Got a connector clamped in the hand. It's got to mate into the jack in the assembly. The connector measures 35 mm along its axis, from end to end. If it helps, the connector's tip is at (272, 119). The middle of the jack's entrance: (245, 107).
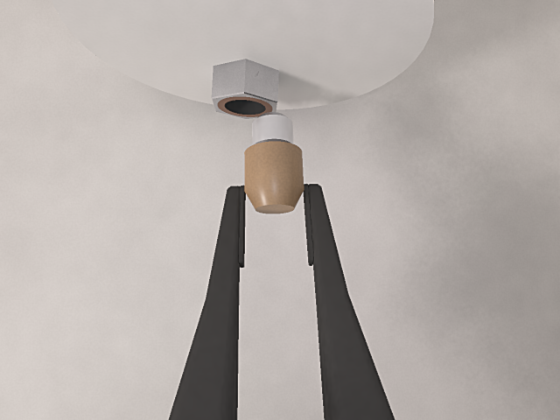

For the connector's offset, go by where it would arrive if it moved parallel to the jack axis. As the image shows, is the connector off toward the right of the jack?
Yes
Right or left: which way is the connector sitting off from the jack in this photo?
right
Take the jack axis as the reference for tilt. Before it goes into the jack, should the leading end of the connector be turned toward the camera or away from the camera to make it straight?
toward
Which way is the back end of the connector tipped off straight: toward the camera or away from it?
The back end is tipped toward the camera.
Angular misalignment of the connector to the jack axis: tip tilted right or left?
left
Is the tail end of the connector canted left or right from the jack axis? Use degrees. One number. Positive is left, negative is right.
-3
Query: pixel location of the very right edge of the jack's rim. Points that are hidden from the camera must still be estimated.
(265, 108)
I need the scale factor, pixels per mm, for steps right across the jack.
2.6
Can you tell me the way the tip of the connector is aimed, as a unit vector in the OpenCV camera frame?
[-0.03, -0.97, 0.24]
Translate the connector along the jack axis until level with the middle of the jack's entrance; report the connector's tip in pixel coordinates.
(272, 108)
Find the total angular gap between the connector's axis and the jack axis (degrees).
10 deg
